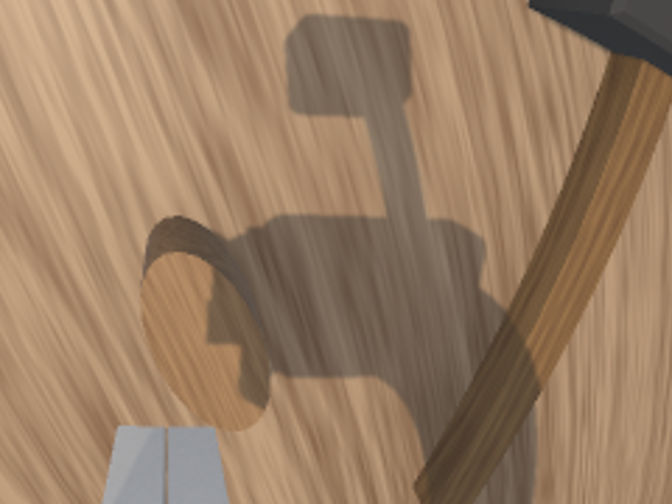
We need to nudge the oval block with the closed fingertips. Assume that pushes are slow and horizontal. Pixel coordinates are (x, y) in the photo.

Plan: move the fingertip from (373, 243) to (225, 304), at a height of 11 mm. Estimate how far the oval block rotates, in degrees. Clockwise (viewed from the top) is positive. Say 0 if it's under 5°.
0
